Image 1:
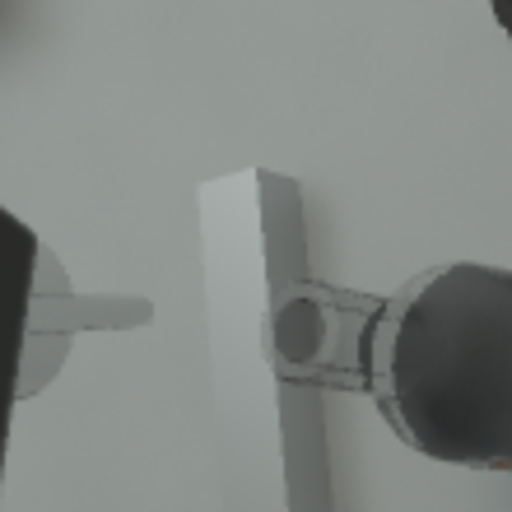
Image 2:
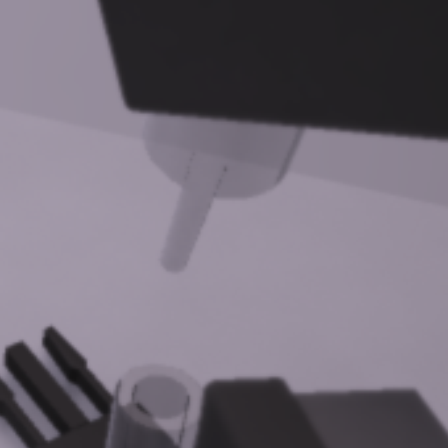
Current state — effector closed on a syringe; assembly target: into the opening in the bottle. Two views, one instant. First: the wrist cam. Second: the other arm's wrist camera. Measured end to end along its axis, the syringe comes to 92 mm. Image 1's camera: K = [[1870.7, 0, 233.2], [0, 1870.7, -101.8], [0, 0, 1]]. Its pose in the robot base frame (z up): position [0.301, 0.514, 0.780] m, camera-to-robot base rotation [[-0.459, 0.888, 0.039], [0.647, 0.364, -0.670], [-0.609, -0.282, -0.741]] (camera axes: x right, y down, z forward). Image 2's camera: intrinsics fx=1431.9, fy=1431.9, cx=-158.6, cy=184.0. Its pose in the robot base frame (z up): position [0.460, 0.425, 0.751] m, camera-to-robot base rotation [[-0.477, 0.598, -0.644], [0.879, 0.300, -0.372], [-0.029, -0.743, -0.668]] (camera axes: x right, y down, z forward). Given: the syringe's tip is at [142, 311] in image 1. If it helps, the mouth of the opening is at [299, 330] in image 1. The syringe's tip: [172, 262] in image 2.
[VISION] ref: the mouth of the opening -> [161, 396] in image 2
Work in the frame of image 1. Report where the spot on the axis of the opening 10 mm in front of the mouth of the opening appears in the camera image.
[242, 319]
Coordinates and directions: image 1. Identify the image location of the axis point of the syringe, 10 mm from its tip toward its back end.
[77, 313]
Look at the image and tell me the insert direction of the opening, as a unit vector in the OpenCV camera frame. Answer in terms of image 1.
[0.61, 0.28, 0.74]
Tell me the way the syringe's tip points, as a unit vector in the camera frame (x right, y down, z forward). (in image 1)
[0.56, 0.16, 0.82]
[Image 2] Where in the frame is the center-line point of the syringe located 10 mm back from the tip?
[194, 203]
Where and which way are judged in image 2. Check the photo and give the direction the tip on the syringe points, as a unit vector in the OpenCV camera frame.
[-0.04, 0.65, 0.76]
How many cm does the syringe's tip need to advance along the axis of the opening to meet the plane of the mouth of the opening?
2.38 cm
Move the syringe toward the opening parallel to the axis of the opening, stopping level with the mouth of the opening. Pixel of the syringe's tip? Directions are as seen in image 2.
[147, 402]
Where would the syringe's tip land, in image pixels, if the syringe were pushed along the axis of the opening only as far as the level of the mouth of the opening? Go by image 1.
[285, 337]
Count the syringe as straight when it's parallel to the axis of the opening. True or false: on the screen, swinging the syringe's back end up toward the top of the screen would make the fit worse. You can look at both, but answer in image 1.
False
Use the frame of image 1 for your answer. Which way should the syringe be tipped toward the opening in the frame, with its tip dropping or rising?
dropping
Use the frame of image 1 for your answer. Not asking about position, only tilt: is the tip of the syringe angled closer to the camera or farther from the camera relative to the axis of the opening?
farther
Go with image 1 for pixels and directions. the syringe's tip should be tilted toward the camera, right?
yes
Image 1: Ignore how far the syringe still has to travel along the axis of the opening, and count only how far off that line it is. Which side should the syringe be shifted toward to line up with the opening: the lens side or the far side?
the lens side
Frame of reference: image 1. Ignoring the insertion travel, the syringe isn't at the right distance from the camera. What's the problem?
It's too far from the camera.
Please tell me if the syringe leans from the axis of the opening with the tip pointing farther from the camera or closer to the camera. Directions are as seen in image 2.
farther
